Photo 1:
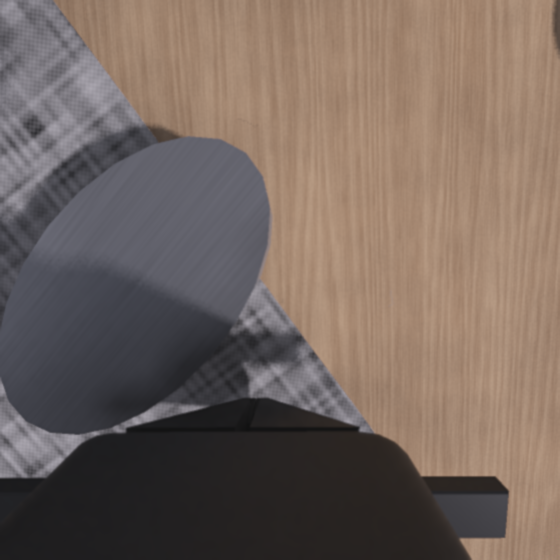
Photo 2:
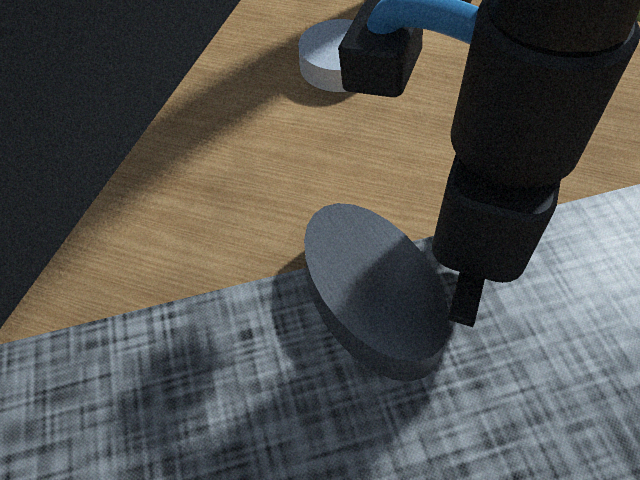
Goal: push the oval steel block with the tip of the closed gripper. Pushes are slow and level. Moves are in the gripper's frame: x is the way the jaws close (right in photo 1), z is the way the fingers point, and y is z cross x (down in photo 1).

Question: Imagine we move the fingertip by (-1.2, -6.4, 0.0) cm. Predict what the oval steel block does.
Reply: It slides, and turns counterclockwise by about 35° (seen from above).
